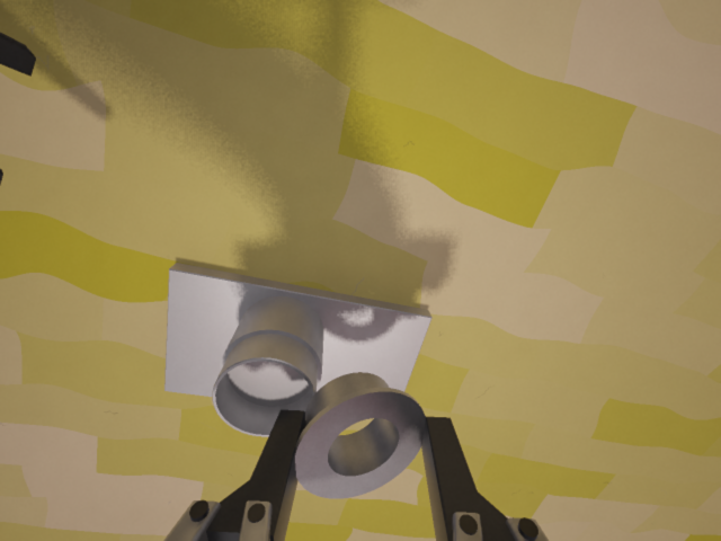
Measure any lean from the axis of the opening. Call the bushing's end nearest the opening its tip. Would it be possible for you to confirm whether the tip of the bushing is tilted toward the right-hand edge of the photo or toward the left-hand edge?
It is tilted toward the left-hand edge.

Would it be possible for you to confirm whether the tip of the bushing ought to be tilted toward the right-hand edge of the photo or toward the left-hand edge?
It ought to be tilted toward the right-hand edge.

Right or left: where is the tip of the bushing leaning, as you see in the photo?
left

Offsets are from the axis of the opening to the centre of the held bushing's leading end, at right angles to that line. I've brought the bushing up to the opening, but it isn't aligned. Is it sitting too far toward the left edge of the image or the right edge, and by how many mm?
The right edge, 34.0 mm
